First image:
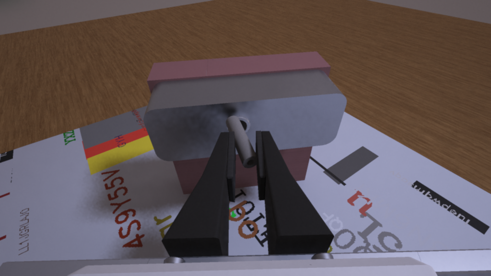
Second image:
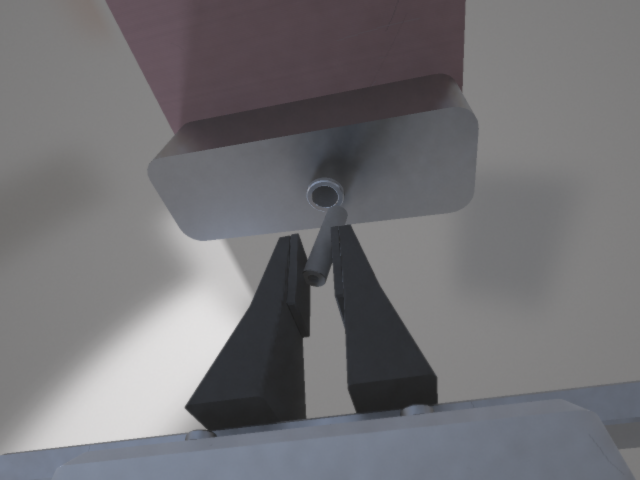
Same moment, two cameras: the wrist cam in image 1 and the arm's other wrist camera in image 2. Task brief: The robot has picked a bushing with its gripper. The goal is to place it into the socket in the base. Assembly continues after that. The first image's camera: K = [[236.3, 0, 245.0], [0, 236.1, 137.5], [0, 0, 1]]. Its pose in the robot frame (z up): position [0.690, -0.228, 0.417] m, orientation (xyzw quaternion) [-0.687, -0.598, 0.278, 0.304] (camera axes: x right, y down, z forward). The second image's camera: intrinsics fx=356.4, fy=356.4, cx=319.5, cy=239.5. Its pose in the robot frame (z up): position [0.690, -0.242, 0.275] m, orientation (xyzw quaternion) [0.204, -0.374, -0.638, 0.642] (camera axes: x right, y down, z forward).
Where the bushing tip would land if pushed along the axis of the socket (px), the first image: (232, 118)
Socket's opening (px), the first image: (238, 126)
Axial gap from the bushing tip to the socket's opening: 2.2 mm
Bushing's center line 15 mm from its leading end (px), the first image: (241, 140)
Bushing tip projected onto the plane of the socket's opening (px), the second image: (337, 209)
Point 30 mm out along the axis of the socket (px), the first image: (246, 169)
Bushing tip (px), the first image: (232, 121)
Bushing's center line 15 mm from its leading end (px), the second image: (326, 244)
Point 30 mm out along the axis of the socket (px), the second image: (315, 261)
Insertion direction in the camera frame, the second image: [0.09, -0.67, 0.74]
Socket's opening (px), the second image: (325, 197)
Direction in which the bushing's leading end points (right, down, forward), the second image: [0.26, -0.67, 0.70]
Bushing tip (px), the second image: (337, 213)

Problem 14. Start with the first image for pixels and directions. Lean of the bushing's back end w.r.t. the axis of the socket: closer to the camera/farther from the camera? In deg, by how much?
1 degree farther

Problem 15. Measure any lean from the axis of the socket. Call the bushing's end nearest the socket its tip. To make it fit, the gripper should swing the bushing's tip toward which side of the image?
Right

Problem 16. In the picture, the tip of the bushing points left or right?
left

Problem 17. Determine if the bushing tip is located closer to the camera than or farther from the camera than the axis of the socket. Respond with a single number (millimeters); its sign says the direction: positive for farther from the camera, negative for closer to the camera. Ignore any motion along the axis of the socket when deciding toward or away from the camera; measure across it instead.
-6.0

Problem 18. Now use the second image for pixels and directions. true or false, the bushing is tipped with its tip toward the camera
true
